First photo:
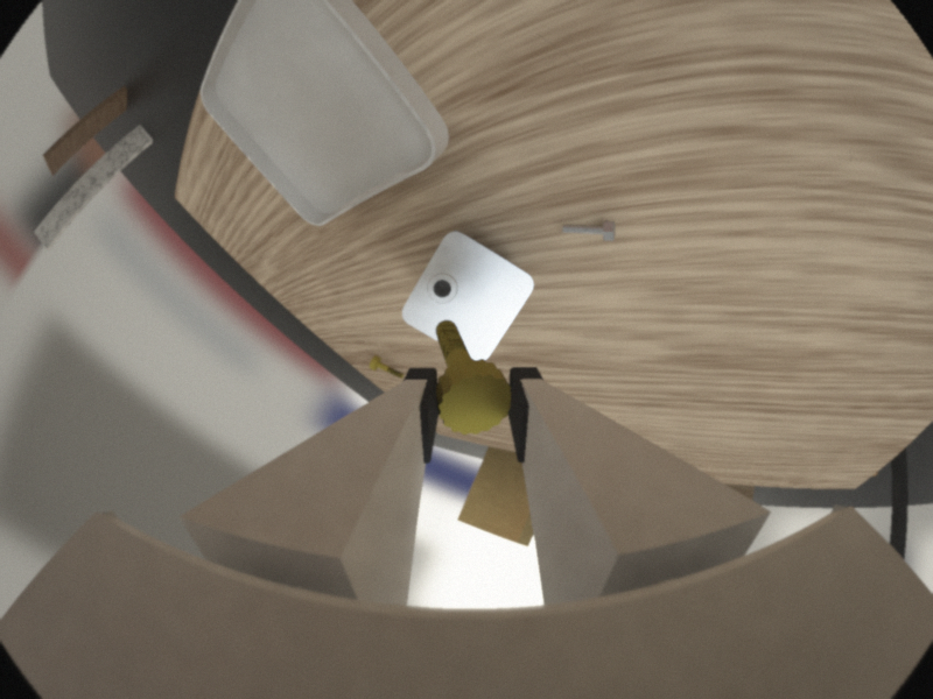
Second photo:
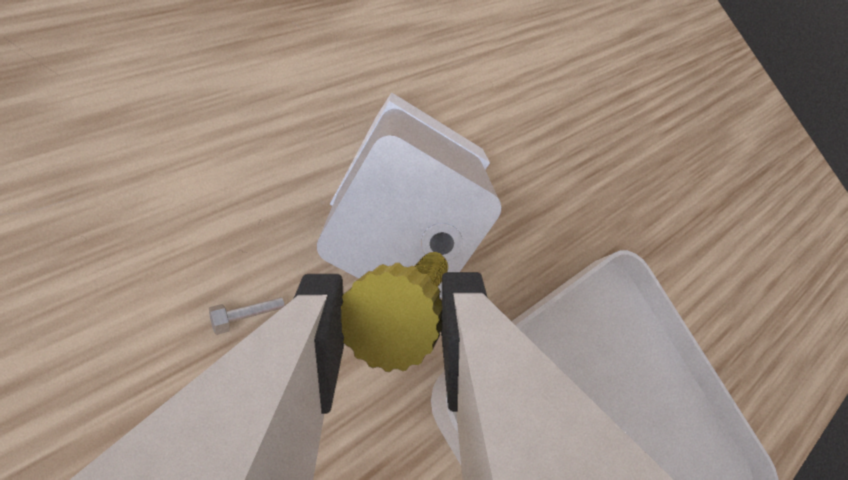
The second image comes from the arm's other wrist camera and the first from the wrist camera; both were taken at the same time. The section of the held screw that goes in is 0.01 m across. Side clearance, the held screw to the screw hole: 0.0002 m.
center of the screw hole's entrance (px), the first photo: [442, 288]
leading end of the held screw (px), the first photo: [446, 329]
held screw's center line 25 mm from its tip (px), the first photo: [457, 357]
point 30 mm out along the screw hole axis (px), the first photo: [437, 296]
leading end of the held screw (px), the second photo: [434, 266]
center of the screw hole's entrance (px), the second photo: [441, 243]
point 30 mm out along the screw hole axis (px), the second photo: [446, 276]
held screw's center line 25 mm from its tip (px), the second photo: [416, 287]
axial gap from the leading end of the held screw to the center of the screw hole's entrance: 46.1 mm
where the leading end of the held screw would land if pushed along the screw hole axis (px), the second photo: [429, 216]
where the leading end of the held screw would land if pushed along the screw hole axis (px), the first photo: [451, 309]

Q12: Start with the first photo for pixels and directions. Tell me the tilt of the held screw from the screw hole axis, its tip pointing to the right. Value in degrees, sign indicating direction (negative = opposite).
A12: -13

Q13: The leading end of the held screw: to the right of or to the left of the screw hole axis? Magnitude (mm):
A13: 5.1 mm right

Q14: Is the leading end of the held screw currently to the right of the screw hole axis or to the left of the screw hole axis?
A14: right

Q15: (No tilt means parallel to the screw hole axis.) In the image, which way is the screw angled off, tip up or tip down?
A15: Tip up

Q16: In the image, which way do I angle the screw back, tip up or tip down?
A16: Tip down

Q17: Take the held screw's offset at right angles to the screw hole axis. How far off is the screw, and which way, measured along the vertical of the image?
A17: 12.1 mm toward the bottom

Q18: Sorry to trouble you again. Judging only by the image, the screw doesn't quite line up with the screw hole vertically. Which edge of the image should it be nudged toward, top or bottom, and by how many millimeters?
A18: Top, 12.1 mm

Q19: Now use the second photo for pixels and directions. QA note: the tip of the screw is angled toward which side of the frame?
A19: Right

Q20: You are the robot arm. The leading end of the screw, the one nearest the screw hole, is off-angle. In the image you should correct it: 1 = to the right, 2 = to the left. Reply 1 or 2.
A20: 2
